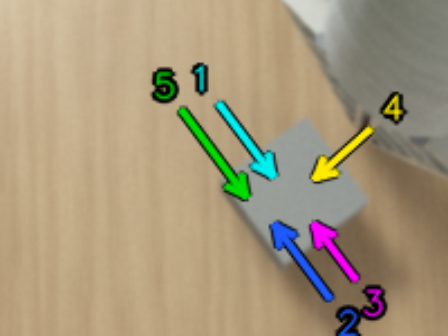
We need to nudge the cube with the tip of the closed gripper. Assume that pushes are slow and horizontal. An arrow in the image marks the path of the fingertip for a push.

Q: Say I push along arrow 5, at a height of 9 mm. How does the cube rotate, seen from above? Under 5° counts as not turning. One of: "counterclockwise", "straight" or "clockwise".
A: counterclockwise
